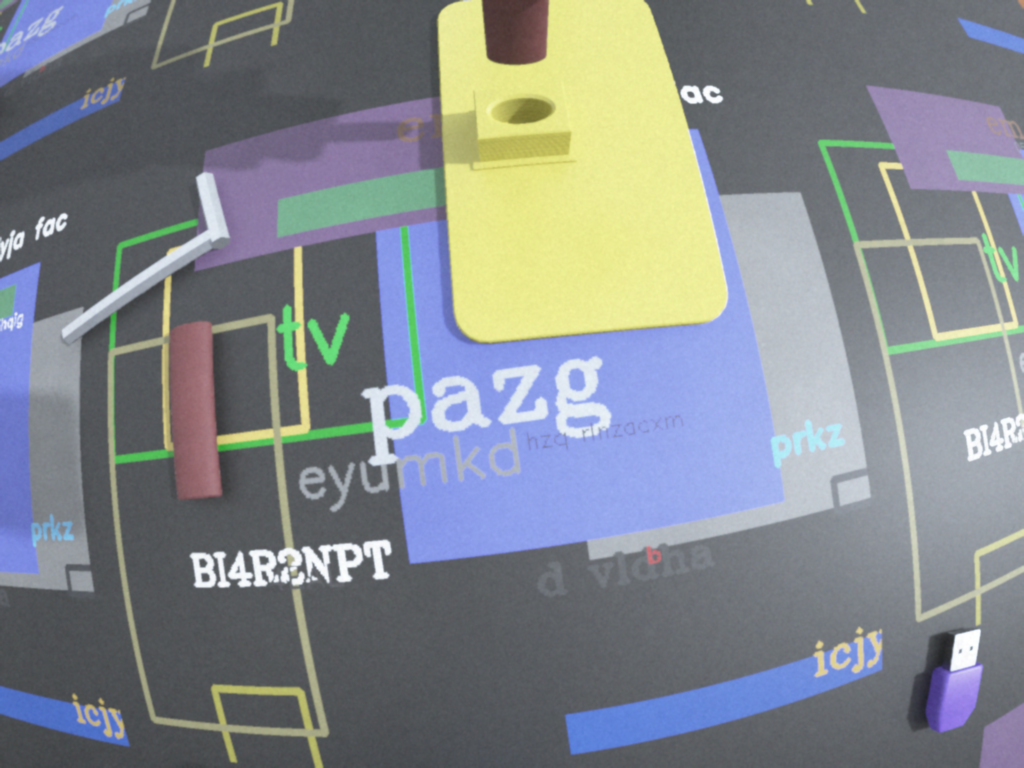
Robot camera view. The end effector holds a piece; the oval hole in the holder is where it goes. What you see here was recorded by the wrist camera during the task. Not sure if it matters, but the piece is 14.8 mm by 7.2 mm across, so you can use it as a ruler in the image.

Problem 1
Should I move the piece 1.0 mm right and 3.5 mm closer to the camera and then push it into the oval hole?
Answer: Not yet. Roll the piece 4.8° counterclockwise, as seen from its tail end. Then make that move, and slide it straight in.
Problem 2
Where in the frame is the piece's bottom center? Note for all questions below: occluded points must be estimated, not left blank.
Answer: (516, 56)
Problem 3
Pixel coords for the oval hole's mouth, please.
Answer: (521, 108)
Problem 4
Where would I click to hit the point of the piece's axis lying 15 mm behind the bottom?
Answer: (515, 13)
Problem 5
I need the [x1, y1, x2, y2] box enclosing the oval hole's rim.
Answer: [490, 95, 552, 122]
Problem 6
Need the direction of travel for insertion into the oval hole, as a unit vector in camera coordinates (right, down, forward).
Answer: [0.01, 0.17, 0.99]
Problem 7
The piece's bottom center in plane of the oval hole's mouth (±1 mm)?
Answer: no
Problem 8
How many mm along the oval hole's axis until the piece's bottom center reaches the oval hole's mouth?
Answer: 17.6 mm
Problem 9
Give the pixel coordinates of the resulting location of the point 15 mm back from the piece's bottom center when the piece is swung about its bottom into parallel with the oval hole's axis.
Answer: (515, 13)
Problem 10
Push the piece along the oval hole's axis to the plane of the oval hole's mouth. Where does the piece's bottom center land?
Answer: (517, 99)
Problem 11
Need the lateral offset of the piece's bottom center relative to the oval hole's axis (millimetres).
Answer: 3.6 mm
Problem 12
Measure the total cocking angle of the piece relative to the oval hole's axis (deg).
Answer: 0.0°
